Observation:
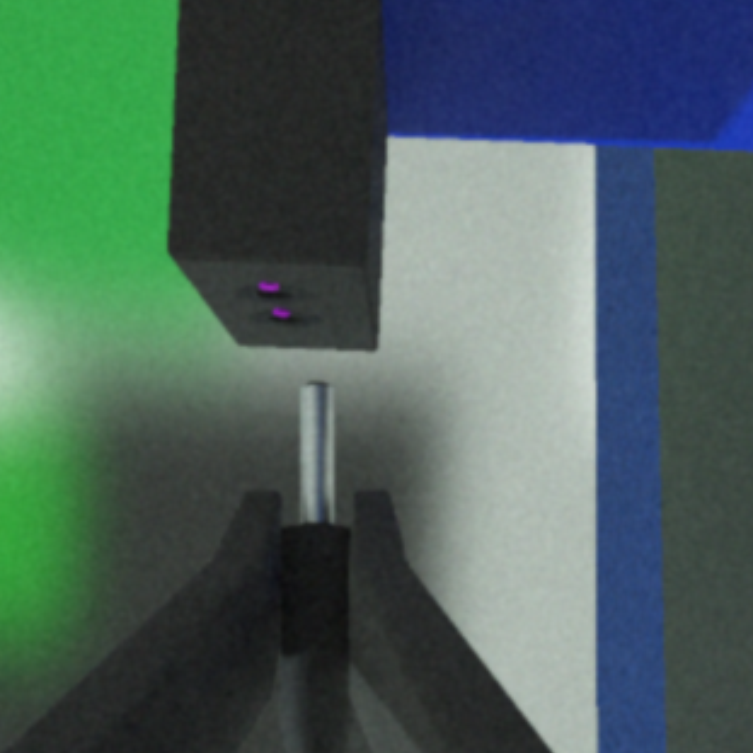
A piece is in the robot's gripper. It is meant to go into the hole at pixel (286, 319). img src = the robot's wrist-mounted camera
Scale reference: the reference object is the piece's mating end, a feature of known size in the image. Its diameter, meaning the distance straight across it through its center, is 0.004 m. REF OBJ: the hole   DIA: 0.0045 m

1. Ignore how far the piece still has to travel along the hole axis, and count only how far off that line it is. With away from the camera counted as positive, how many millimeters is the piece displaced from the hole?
-2.6 mm
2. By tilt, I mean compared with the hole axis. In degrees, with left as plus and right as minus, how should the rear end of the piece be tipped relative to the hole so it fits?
+2°
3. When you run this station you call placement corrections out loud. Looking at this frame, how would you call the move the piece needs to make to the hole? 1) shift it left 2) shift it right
1
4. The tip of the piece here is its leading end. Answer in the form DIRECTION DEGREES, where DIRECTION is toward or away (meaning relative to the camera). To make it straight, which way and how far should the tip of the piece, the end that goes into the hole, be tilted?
toward 3
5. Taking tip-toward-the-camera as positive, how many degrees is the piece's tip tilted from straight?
-3 degrees
